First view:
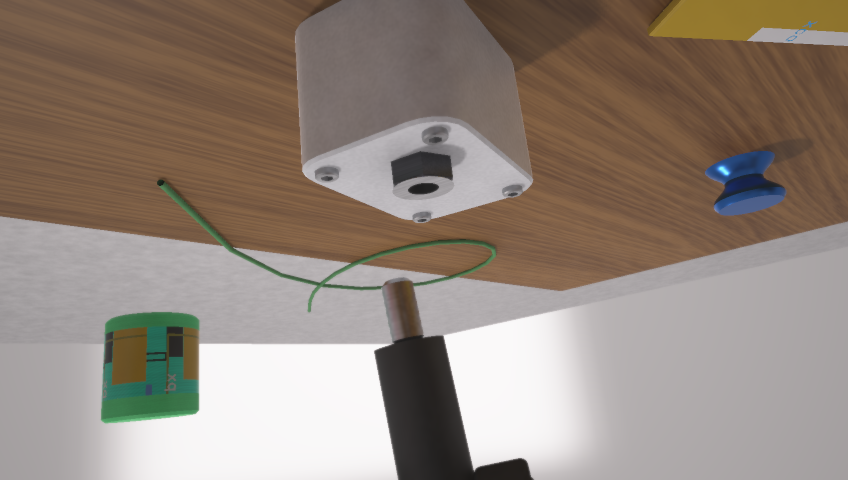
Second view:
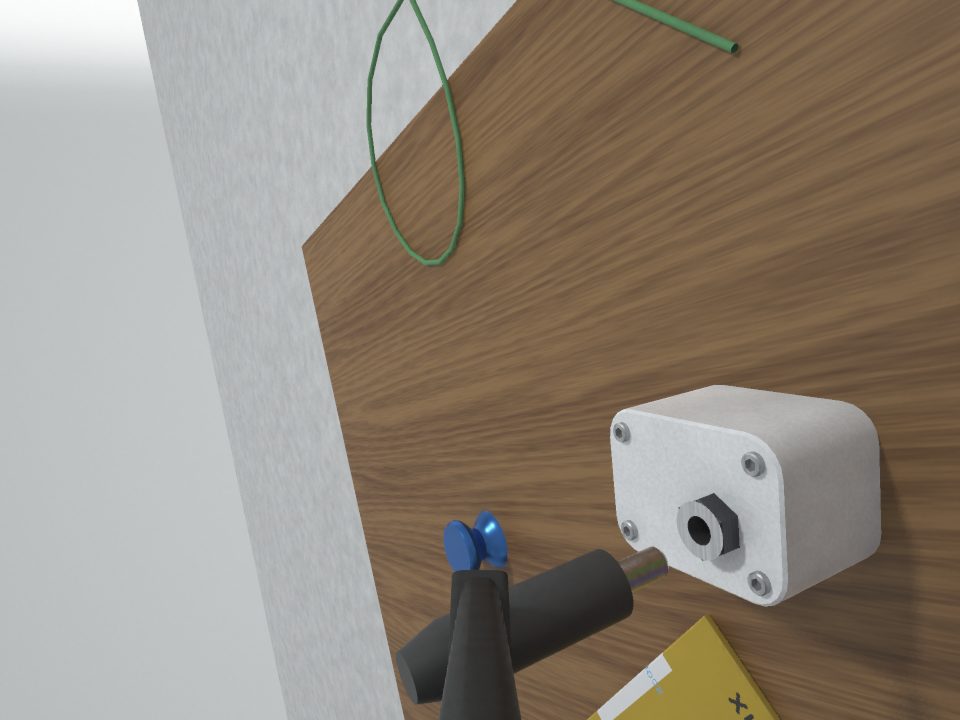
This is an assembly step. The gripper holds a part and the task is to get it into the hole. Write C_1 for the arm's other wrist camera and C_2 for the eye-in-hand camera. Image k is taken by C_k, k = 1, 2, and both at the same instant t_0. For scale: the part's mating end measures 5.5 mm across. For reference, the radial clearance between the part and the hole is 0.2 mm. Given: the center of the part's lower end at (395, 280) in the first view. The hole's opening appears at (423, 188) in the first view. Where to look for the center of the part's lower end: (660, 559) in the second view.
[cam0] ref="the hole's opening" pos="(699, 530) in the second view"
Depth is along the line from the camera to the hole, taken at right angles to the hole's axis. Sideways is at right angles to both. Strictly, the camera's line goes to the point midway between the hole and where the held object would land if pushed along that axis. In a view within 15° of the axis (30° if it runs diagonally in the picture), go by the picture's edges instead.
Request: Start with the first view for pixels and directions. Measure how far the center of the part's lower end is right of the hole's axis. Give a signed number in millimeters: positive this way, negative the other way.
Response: -6.7

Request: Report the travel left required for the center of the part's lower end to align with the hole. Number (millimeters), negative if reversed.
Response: -6.7

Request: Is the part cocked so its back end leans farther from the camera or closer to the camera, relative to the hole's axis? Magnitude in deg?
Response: 1.1 degrees farther

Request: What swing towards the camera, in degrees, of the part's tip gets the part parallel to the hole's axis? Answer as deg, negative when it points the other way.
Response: -1.1

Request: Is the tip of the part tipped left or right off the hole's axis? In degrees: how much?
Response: 5.9 degrees left

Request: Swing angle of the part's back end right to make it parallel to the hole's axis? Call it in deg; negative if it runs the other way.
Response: -5.9

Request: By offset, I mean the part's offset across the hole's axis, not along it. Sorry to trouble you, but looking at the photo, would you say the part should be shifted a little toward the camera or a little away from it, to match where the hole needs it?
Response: away

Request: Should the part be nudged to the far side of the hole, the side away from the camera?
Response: Yes

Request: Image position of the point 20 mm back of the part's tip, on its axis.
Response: (420, 398)

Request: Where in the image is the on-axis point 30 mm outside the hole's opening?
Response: (441, 346)

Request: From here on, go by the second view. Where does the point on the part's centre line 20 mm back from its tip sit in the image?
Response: (566, 603)

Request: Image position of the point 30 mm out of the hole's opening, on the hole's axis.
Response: (579, 579)

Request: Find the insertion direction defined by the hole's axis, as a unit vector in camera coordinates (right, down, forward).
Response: [0.85, -0.17, 0.49]

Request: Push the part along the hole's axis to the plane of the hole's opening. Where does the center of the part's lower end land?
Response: (733, 529)

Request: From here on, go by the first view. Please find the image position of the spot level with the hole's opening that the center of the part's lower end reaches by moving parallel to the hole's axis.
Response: (386, 180)

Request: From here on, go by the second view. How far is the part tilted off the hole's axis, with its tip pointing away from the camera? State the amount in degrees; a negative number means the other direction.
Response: -5.7

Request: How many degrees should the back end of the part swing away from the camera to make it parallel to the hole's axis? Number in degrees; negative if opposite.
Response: -5.7

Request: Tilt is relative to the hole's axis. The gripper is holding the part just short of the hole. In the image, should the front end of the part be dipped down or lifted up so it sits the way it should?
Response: down

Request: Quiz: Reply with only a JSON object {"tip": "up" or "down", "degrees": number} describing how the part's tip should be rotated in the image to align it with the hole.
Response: {"tip": "down", "degrees": 1.8}
